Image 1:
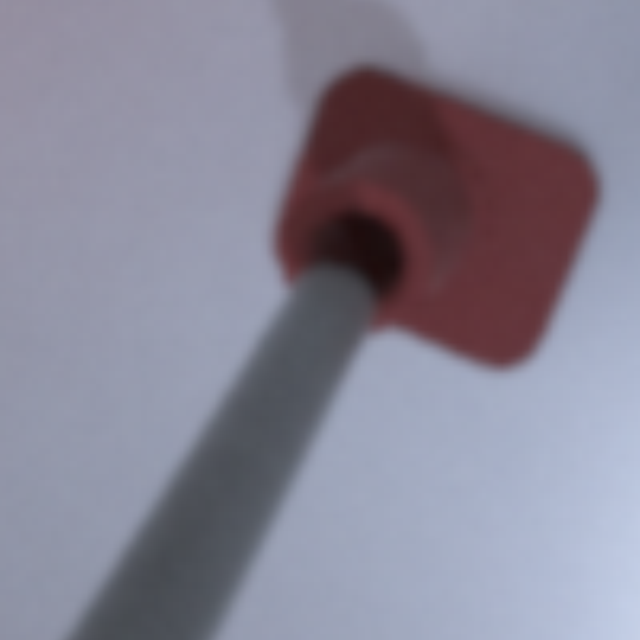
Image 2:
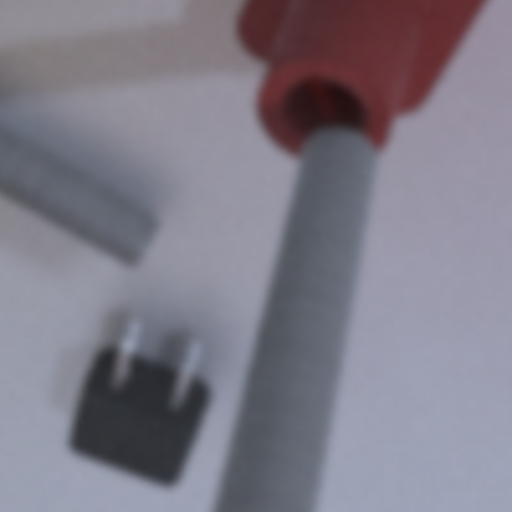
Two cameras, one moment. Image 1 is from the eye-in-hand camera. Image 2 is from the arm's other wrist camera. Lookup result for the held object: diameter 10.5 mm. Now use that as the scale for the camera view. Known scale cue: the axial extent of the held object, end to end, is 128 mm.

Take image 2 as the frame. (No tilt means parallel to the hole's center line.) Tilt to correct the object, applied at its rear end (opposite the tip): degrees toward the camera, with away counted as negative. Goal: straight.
-6.2°
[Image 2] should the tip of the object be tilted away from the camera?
no
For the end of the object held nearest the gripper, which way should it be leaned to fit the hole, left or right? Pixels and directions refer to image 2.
left
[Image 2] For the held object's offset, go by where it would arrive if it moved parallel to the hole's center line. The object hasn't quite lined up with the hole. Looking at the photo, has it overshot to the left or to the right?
It has overshot to the right.
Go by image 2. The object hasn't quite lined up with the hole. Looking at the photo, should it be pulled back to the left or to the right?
It should be pulled back to the left.
